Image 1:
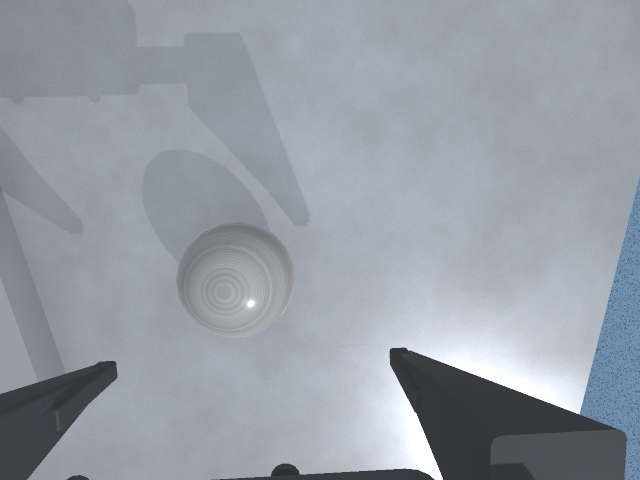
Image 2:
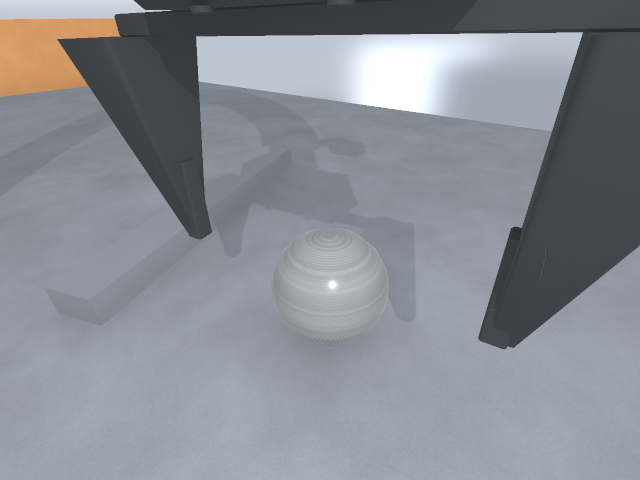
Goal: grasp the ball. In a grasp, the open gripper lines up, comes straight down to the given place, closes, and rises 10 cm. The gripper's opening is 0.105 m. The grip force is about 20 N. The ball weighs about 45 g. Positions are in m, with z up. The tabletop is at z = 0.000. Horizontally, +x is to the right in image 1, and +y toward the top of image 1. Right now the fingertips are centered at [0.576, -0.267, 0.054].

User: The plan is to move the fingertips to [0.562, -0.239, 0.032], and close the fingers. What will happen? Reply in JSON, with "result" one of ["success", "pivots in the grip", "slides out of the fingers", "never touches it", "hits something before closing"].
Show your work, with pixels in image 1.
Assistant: Open fingertips: [109, 283] and [348, 274]
Their height above the table: 0.032 m
Way in: clear.
The fingers overlap it by 0.020 m from their tips.
Width at the pads: 0.050 m
Once gripped, the pads press on it about 10° from head-on.
Weight: about 45 g
Center of mass: [237, 278], 0.001 m horizontally from the middle of where it's gripped
The pads can hold that.
Answer: {"result": "success"}
